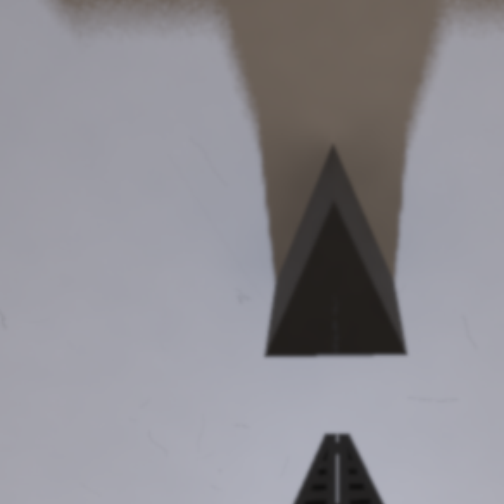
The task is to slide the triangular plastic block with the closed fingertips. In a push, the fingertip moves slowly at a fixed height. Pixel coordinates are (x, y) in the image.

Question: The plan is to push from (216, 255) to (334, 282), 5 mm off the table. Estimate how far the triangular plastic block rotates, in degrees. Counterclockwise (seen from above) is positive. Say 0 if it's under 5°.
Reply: 37
